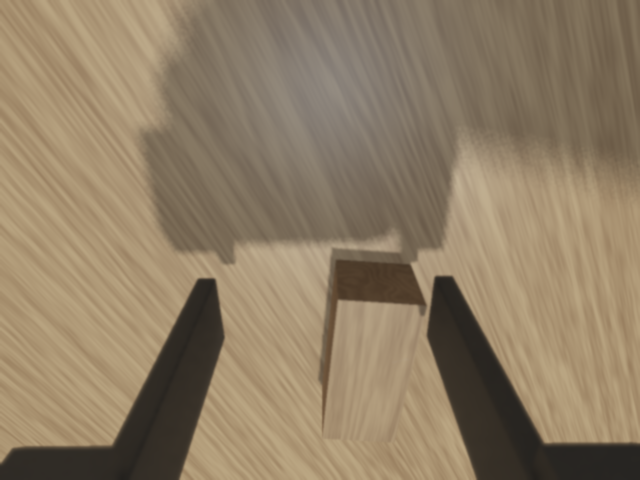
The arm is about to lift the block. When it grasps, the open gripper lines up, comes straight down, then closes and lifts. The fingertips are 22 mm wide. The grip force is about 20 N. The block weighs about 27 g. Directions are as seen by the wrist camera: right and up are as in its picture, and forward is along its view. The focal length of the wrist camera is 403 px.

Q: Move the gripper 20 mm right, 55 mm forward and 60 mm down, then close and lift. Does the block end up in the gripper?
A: No.
